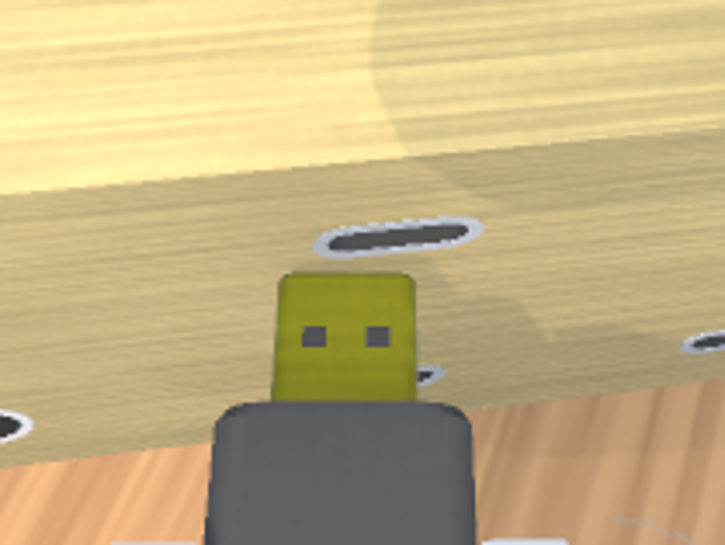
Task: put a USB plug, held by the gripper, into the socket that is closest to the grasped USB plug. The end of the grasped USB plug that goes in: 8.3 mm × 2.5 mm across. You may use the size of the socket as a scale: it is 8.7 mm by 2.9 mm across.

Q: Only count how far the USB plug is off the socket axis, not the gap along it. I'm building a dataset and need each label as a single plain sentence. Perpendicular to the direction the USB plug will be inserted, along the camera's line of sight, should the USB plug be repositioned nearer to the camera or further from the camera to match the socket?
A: It should be repositioned nearer to the camera.

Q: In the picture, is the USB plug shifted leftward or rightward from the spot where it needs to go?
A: It's shifted leftward.

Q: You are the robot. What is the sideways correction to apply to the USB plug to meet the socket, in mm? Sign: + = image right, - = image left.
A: +3.3 mm

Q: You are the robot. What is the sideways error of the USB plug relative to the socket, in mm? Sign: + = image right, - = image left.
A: -3.3 mm

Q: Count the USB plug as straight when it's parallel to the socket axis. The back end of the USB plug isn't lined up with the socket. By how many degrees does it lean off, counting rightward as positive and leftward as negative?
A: -6°
